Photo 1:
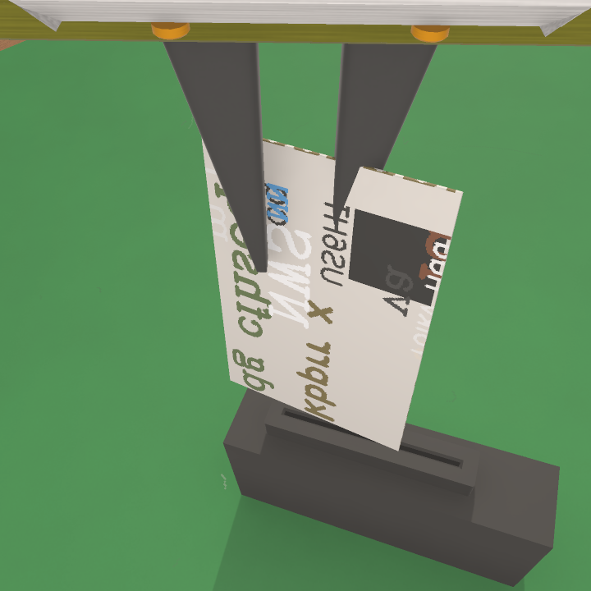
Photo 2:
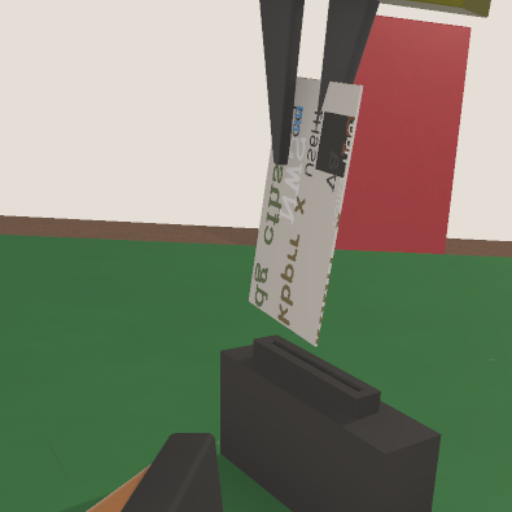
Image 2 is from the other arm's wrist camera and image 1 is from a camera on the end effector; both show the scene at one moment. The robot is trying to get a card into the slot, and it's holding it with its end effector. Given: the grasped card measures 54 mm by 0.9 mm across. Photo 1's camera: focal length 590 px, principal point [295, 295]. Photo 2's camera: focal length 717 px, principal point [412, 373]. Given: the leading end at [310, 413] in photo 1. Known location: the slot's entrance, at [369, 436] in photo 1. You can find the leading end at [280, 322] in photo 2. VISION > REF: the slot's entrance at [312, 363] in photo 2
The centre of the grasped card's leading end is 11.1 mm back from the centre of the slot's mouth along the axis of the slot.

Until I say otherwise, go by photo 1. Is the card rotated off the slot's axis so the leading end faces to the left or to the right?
Left
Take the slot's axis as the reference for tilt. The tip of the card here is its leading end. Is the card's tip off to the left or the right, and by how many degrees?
The left, 3°
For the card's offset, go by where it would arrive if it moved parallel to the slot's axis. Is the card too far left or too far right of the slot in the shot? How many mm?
Left, 17 mm
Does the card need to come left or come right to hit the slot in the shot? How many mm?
Right, 17 mm
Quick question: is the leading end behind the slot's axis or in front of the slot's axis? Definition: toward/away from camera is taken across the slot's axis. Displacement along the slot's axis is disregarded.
Behind
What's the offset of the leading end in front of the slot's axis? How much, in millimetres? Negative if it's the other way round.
-2
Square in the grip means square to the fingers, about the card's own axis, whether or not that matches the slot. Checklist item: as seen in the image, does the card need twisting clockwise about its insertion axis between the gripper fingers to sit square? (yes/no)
No
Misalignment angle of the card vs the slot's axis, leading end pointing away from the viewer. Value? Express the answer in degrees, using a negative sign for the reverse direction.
-7
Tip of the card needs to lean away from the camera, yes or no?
Yes
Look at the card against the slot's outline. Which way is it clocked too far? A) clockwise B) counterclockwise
A
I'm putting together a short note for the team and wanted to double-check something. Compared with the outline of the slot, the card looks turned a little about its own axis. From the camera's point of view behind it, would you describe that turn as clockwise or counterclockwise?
Clockwise
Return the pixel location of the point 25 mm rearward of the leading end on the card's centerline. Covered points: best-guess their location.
[313, 358]
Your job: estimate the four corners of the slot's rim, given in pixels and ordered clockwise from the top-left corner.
[287, 410], [457, 460], [456, 465], [286, 414]
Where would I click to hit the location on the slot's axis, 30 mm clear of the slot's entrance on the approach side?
[373, 387]
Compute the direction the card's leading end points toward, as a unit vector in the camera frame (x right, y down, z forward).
[-0.01, 0.71, 0.71]
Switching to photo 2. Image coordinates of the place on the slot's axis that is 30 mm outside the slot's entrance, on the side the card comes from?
[317, 284]
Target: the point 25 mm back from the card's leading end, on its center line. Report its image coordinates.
[290, 256]
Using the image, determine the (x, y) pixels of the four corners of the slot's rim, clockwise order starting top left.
[271, 341], [274, 341], [360, 388], [356, 389]
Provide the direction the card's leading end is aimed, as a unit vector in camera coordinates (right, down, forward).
[-0.21, 0.93, 0.30]
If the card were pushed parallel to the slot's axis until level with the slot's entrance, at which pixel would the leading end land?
[279, 350]
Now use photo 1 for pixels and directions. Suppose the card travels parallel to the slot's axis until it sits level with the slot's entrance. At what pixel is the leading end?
[312, 429]
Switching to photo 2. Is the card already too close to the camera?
No
